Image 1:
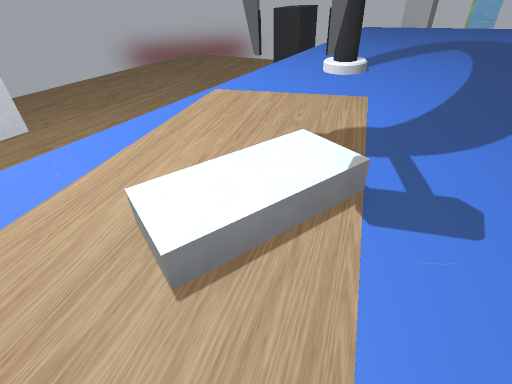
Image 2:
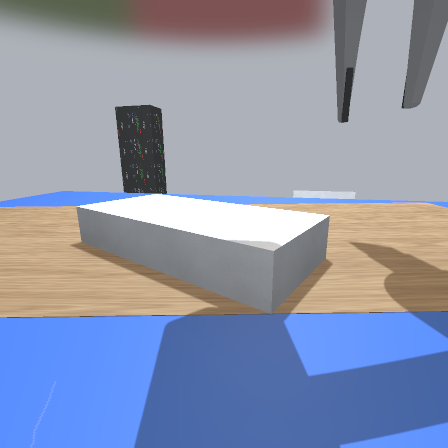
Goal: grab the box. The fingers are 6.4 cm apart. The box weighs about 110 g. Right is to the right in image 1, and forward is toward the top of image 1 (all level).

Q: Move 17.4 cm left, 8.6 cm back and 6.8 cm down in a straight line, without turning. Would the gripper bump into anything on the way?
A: No
